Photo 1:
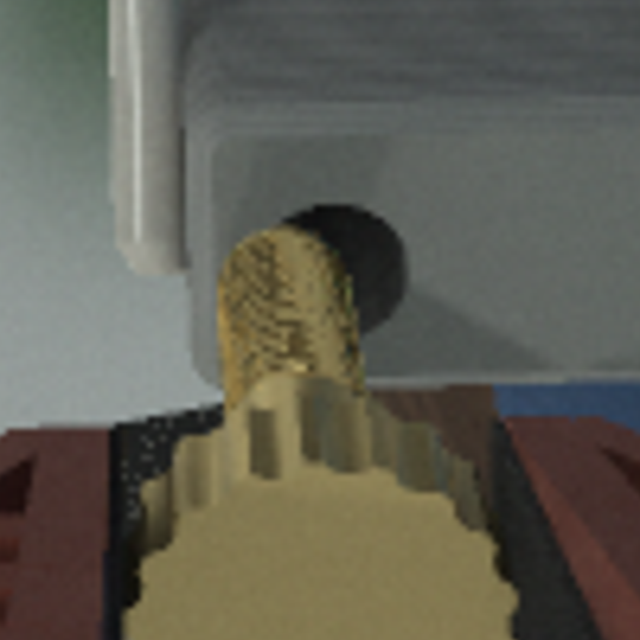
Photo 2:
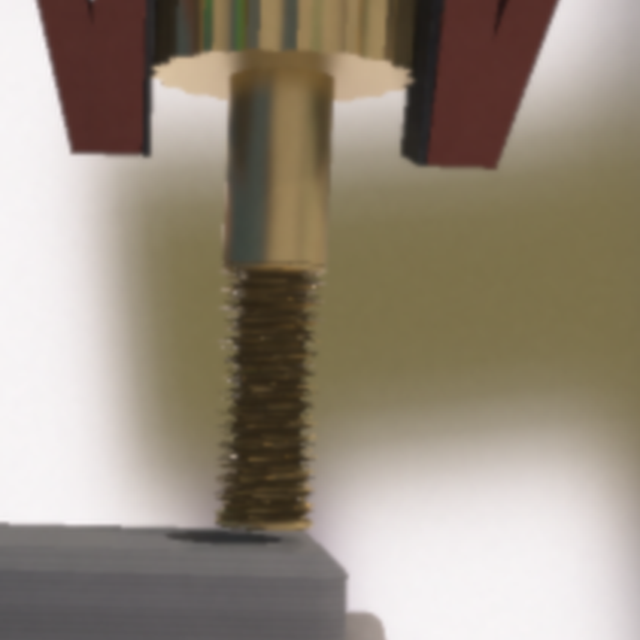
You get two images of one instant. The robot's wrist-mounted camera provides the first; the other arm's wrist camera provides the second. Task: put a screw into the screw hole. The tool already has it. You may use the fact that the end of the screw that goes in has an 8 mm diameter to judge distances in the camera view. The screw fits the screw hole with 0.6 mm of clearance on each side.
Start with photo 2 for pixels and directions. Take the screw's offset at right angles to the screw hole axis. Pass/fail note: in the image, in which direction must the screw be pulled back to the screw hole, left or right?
Left

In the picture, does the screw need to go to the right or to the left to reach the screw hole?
It needs to go to the left.
